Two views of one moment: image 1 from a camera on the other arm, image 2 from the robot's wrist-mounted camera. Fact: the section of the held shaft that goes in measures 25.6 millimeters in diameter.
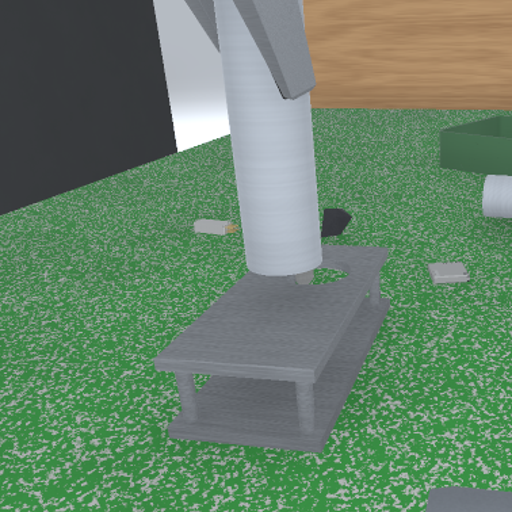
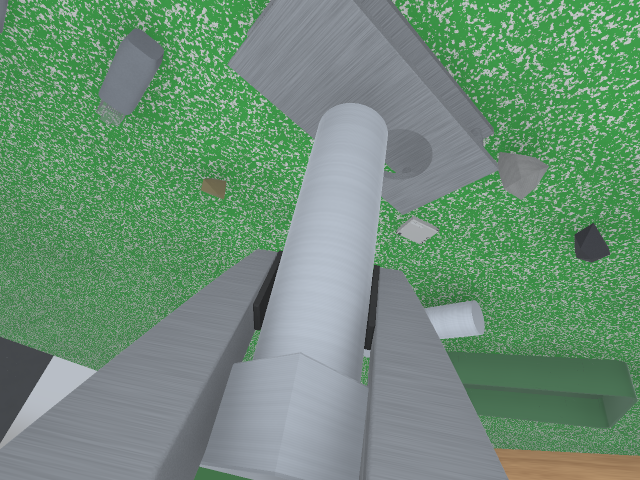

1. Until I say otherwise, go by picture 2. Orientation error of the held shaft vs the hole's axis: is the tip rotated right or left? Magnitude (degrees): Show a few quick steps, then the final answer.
Tip at (352, 133)
50 mm back along its center line: (331, 243)
If it were straight, that would be at (329, 243)
The difference has a component of 1.9 px right
At about 3.44 px/mm, that's 1.9 / 3.44 = 0.6 mm
Its back end leans asin(0.6 / 50) = 1° that way, so its tip points left
So: left, 1°

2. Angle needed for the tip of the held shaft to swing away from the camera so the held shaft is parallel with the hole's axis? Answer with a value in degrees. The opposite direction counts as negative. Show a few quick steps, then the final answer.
Tip at (352, 133)
50 mm back along its center line: (331, 243)
If it were straight, that would be at (329, 243)
The difference has a component of 0.6 px away from the camera
At about 2.01 px/mm, that's 0.6 / 2.01 = 0.3 mm
Its back end leans asin(0.3 / 50) = 0° that way
So: 0

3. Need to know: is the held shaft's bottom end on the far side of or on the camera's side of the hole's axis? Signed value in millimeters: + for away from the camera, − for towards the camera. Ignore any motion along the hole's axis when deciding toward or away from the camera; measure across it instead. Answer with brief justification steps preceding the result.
Picture 2: tip at (352, 133), hole at (398, 156)
Picture 1: tip at (284, 262), hole at (316, 271)
Let g be the gap along the axis, d the offset away from picture 2's camera, and s the offset to the right in picture 2
s ≈ -19.2 mm
In picture 2 it looks -7.1 mm out along the axis: 0.65 g + 0.76 d + 0.07 s = -7.1
In picture 1 it looks 3.8 mm out along the axis: 0.93 g + 0.14 d + 0.33 s = 3.8
Solving: g = 13.8 mm, d = -19.4 mm
So: -19.4
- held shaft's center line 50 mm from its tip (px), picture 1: (269, 112)
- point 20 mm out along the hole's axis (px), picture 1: (312, 222)
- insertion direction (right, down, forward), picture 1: [0.02, 0.92, 0.40]
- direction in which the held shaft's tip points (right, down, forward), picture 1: [0.02, 0.92, 0.39]
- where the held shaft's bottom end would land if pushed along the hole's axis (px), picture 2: (357, 111)
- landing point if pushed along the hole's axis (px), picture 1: (288, 299)
